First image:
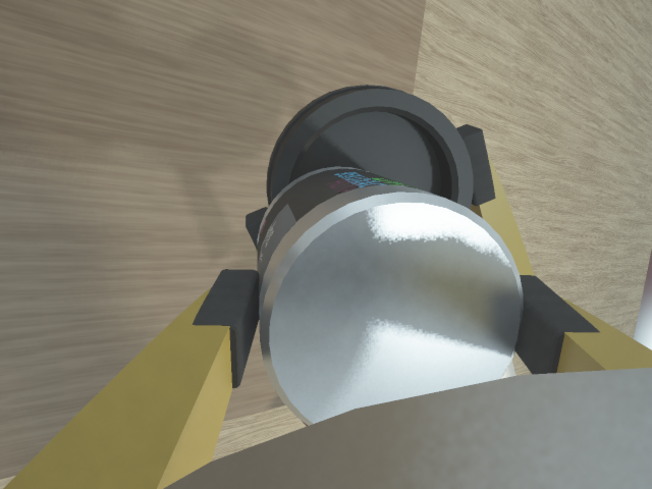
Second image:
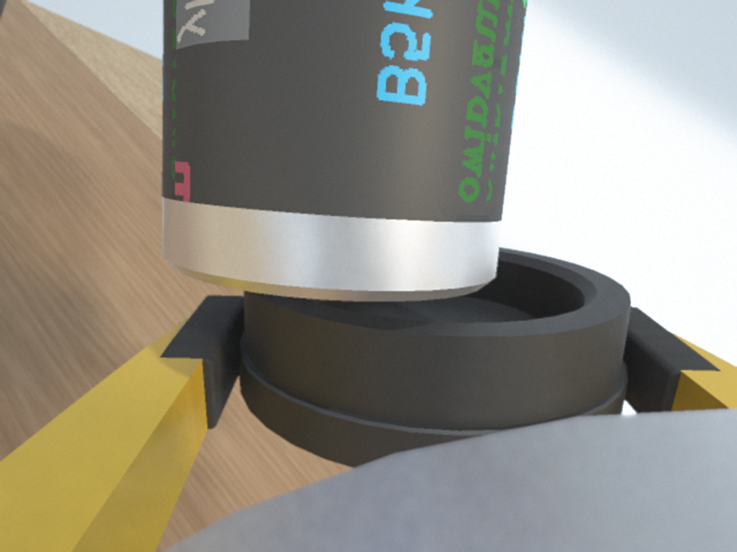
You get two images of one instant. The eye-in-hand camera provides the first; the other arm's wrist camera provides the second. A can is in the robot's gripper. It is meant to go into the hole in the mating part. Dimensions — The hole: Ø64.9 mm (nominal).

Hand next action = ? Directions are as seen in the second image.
Swing the can's rear end 2.2 degrees left and 4.4 degrees toward the camera, pivoting on its leading end. Shift the can 20 mm right and 13 mm away from the camera. Then slide it straight in.
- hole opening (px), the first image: [375, 197]
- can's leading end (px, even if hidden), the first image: [337, 246]
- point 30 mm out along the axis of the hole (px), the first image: [397, 217]
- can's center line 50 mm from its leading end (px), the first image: [367, 287]
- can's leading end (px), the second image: [332, 267]
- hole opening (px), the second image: [430, 271]
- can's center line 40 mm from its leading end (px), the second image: [345, 55]
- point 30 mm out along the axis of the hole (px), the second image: [438, 132]
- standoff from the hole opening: 3 mm
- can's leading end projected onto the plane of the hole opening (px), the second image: [332, 282]
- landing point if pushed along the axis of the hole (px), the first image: [336, 244]

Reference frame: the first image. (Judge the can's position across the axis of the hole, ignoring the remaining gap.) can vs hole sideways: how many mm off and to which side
15 mm, left

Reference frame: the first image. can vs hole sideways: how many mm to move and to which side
15 mm, right
